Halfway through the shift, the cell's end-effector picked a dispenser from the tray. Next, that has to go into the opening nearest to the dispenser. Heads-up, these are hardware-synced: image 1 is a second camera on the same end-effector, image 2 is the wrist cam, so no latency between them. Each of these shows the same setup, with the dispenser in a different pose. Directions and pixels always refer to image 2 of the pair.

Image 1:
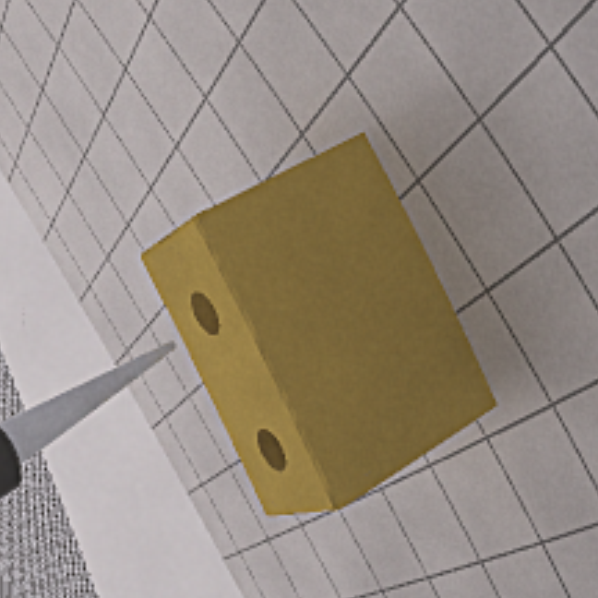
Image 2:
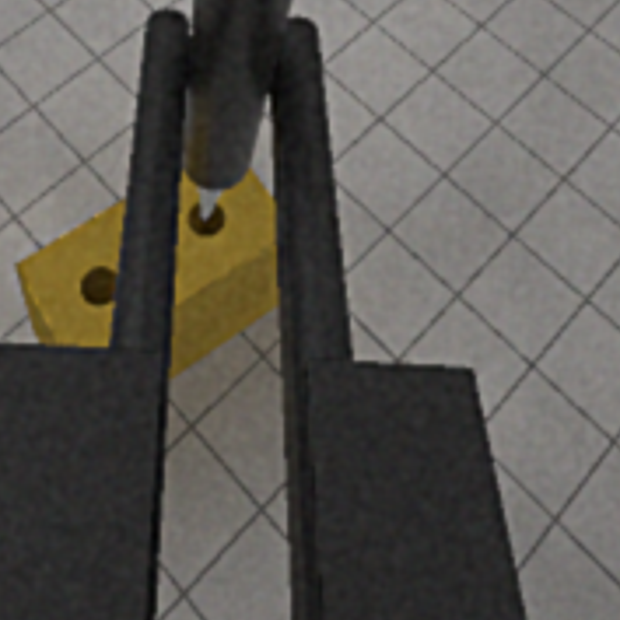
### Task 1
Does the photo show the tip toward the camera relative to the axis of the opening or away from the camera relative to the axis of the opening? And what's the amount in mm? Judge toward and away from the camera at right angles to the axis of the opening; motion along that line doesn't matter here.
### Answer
Toward, 3 mm

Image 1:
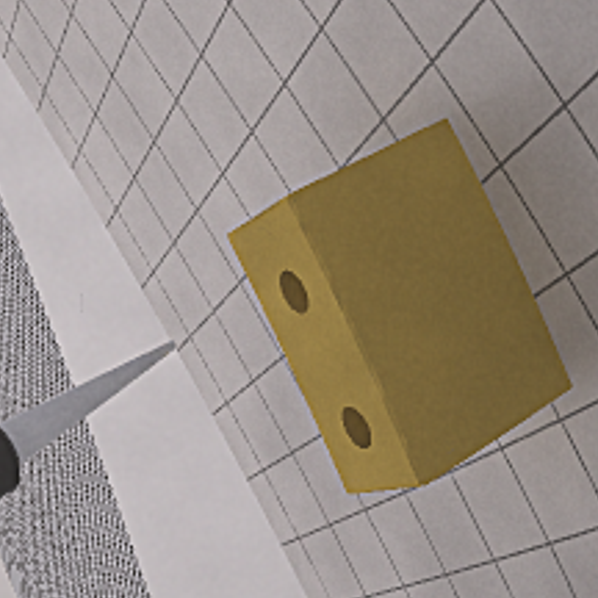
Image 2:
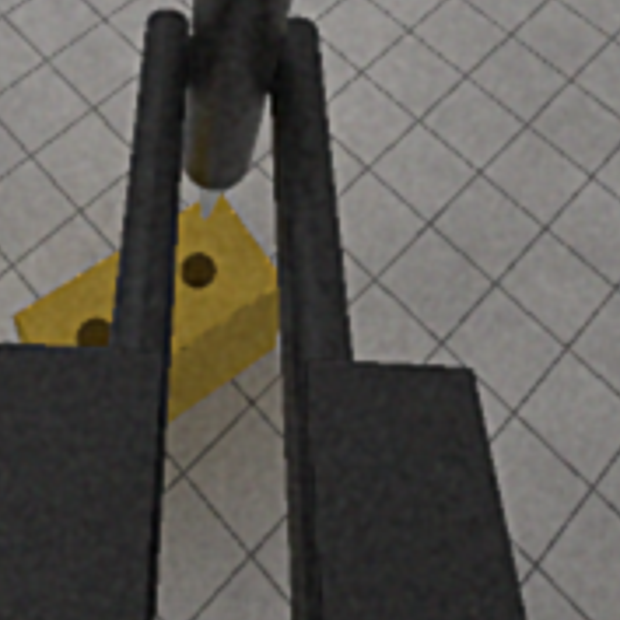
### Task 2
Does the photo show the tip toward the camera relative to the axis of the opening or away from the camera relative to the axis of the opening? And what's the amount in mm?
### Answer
0 mm

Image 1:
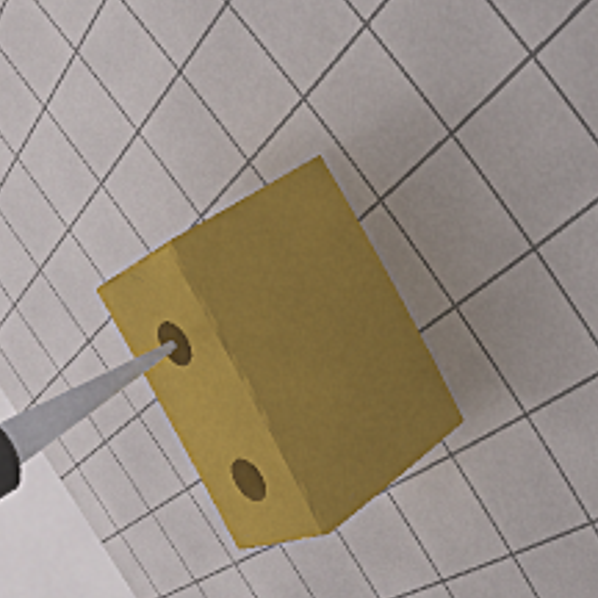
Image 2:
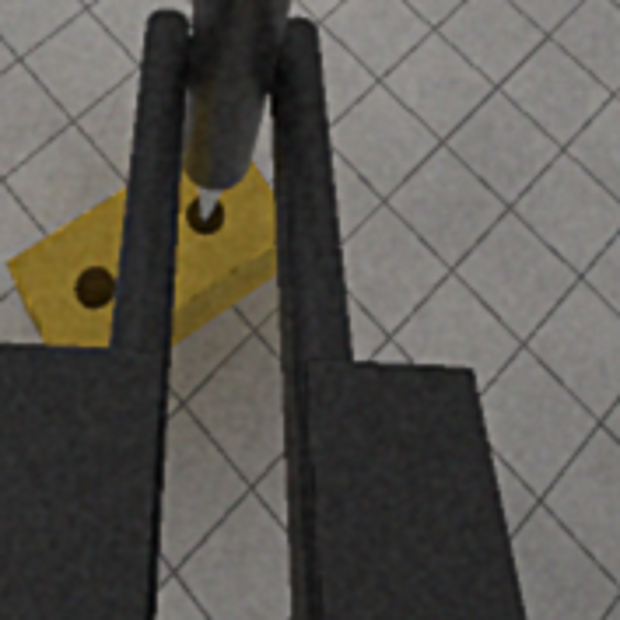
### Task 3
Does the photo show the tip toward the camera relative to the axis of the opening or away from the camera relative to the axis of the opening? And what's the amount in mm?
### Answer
0 mm

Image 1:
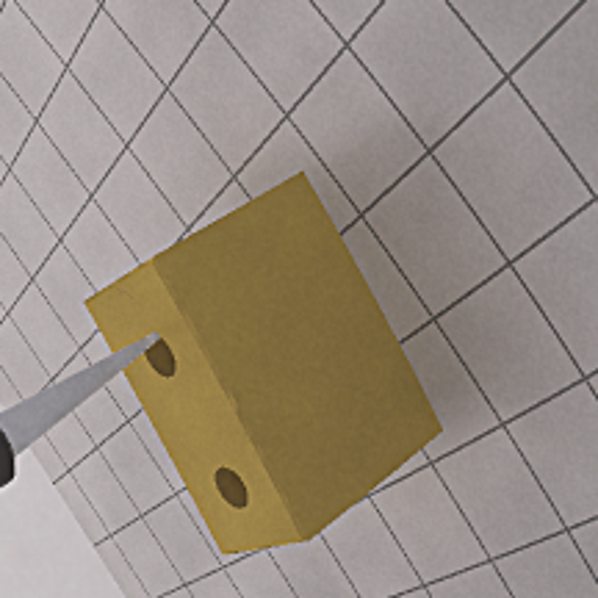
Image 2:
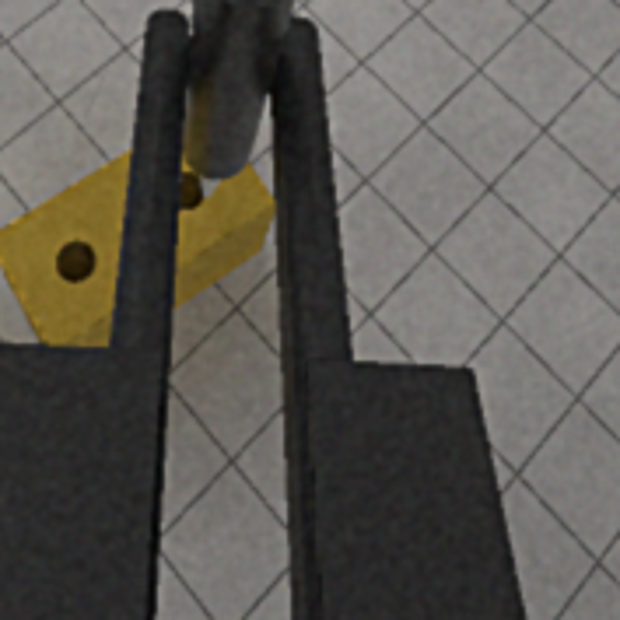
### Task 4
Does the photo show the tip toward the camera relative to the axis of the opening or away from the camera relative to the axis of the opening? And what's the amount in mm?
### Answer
0 mm
